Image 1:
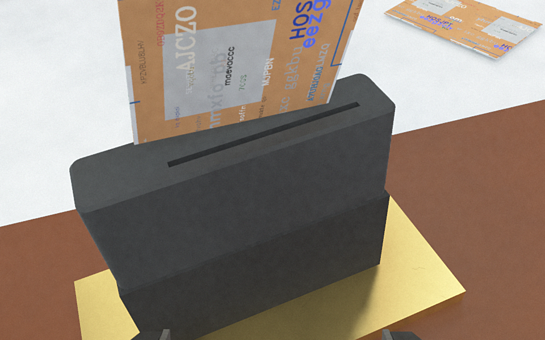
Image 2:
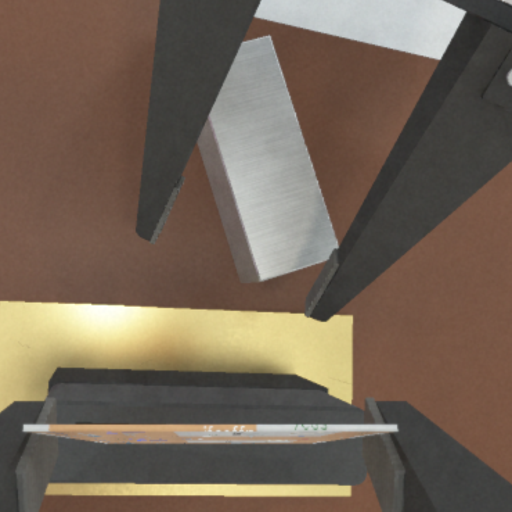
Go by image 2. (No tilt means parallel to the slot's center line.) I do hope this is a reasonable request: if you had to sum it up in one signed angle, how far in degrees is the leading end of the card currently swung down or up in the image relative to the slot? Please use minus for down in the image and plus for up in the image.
-13°

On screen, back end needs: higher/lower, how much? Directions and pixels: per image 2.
Lower, 13°

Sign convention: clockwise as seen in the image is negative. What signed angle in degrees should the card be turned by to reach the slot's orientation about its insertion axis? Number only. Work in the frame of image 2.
-2

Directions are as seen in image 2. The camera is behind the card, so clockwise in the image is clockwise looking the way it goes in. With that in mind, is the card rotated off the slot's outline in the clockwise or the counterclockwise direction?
It's rotated off in the counterclockwise direction.

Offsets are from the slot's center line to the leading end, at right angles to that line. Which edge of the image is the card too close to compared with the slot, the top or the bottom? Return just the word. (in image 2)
bottom

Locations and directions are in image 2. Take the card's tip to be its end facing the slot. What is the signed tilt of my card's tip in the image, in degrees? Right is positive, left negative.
8°

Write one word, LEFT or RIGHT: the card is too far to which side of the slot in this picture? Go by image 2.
RIGHT

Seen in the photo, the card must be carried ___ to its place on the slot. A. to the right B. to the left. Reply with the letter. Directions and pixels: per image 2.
B

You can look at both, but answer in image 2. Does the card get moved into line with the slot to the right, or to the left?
left
